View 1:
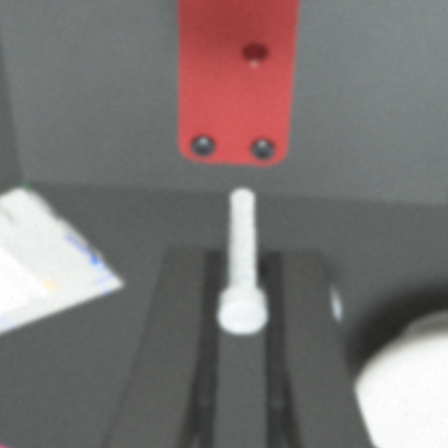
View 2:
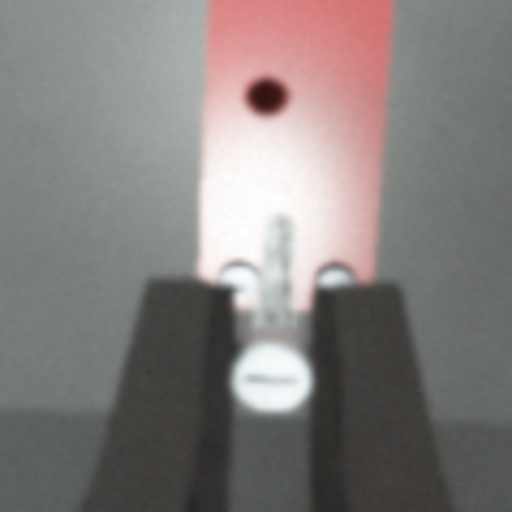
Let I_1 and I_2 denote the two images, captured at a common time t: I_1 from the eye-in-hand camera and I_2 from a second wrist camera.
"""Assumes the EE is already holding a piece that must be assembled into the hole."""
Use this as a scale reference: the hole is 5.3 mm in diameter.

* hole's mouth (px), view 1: (254, 54)
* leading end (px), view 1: (242, 197)
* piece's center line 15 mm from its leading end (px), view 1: (242, 267)
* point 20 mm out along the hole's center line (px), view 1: (252, 120)
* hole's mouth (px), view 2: (266, 97)
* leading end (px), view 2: (279, 225)
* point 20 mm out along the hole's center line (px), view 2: (267, 179)
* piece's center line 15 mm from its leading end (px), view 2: (274, 313)
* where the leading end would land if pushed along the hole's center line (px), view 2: (276, 70)
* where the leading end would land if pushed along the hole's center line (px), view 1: (248, 69)

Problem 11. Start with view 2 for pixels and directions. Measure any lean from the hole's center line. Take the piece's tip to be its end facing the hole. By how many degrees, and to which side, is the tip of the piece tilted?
2° to the right

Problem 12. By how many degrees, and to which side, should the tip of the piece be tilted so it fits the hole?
2° to the left

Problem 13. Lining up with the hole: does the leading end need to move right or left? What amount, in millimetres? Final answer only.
1.4 mm left

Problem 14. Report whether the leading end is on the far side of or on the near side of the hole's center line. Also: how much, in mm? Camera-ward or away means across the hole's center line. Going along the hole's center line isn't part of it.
4.1 mm to the near side

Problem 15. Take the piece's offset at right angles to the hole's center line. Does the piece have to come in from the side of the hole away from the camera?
No
